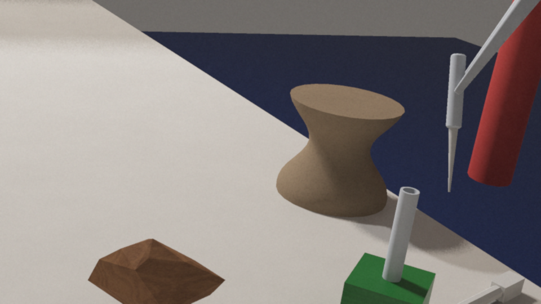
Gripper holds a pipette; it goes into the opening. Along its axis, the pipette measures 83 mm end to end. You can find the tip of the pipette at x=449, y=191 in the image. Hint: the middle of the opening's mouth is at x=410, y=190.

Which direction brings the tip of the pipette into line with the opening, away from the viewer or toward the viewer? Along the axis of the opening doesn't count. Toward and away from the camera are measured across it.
toward

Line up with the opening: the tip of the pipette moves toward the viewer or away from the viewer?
toward

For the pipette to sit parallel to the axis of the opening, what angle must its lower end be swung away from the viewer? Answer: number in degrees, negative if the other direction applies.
20

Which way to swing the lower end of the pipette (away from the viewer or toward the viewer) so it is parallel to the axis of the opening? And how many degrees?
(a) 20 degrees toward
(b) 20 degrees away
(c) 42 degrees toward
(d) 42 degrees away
b

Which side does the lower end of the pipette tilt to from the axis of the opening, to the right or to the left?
right

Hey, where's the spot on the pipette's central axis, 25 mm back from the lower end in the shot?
x=452, y=150

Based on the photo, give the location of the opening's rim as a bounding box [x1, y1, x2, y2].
[402, 187, 417, 193]

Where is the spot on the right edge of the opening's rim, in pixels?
x=417, y=192

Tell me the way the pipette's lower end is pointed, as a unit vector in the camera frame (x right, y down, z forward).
[-0.08, 1.00, -0.03]

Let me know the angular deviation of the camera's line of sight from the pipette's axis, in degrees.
90

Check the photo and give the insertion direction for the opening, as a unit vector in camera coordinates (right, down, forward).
[-0.14, 0.93, 0.34]

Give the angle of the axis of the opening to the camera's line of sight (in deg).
69

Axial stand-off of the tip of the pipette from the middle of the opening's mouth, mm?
1 mm

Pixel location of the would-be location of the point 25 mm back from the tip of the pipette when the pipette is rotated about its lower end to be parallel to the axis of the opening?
x=458, y=153

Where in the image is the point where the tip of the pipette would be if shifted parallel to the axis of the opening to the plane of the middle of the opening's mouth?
x=448, y=194
